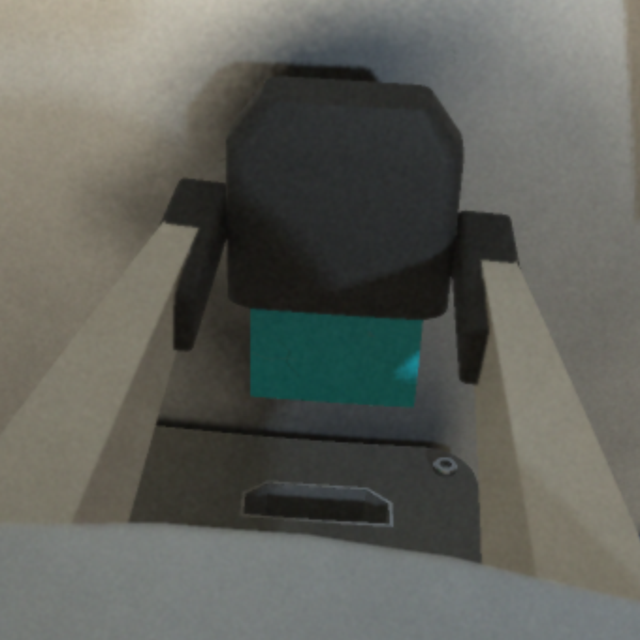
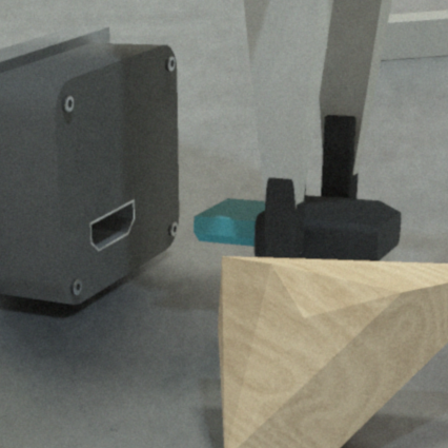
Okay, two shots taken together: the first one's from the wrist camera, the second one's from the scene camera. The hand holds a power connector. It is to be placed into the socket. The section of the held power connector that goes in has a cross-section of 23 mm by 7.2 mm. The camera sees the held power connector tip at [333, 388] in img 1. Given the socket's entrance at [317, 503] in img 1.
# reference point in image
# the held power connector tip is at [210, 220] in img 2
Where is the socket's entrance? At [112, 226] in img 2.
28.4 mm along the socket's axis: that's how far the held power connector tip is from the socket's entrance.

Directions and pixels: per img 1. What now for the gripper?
Swing the power connector's back end 3° to the right, pivoting on its tip. Roll it 4° anticlockwise, as seen from its back end. Shift the power connector 4.4 mm away from the viewer. Then slide it straight in.
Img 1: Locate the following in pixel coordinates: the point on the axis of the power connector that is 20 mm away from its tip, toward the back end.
[339, 271]
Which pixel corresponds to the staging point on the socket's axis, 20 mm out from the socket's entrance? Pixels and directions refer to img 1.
[328, 412]
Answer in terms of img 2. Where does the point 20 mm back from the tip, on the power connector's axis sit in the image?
[286, 227]
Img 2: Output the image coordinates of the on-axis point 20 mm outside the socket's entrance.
[180, 234]
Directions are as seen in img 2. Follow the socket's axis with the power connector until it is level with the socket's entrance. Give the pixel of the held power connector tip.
[112, 210]
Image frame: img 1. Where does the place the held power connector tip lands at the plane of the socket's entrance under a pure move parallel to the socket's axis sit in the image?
[316, 522]
